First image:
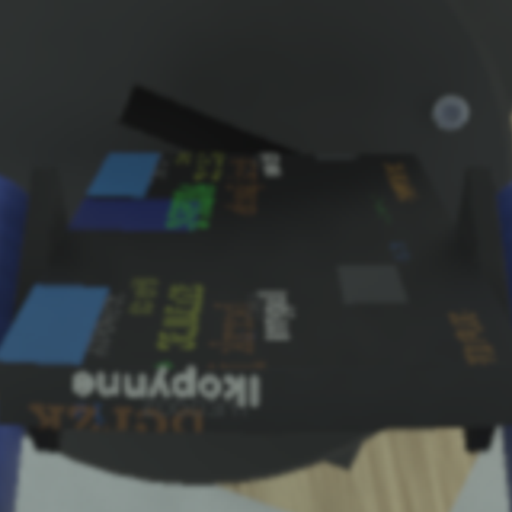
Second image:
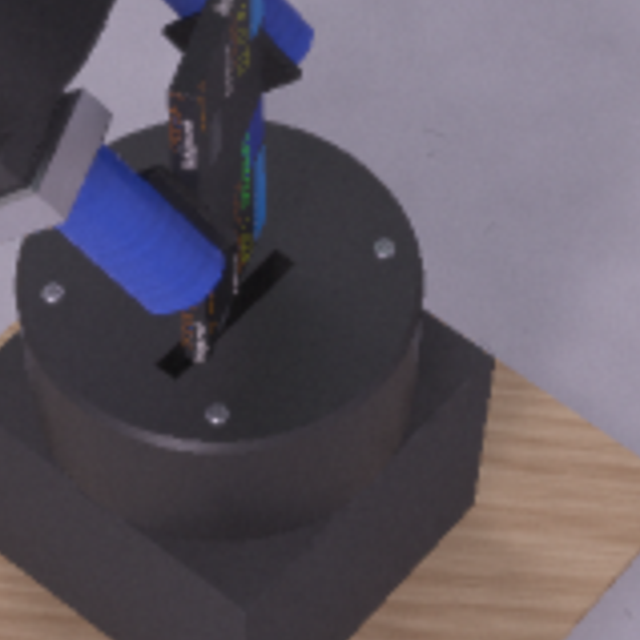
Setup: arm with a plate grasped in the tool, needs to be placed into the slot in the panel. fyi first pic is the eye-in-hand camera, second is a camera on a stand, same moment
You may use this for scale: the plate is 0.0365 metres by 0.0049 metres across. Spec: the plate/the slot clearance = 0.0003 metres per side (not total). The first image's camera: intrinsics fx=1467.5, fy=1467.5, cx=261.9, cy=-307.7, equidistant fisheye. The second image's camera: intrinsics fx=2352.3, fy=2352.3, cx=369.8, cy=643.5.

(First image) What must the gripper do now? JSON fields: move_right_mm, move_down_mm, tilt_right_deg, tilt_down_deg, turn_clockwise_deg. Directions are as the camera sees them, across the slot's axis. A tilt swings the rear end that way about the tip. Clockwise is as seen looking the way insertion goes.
{"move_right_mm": -0.1, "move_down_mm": 0.1, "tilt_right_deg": 0, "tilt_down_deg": 0, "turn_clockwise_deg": 23}
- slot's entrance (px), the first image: (261, 160)
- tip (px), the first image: (262, 173)
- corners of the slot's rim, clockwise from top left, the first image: (133, 84), (404, 194), (387, 232), (117, 122)
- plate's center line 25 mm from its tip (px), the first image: (262, 221)
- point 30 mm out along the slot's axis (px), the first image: (261, 213)
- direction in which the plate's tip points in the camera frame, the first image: [0.00, 0.13, 0.99]
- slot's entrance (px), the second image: (226, 312)
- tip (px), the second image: (225, 286)
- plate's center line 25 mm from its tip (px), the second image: (222, 209)
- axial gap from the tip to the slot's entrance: 9.2 mm
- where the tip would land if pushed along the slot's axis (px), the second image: (226, 313)
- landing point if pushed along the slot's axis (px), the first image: (262, 159)
